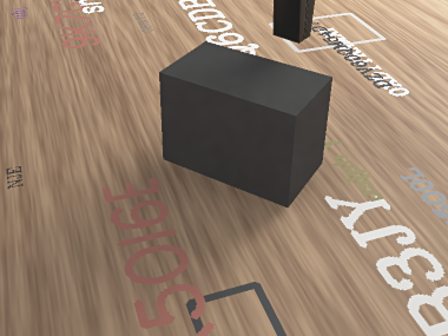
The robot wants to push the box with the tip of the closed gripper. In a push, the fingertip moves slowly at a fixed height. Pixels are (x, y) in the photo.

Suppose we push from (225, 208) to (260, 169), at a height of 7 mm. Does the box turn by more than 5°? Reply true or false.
true
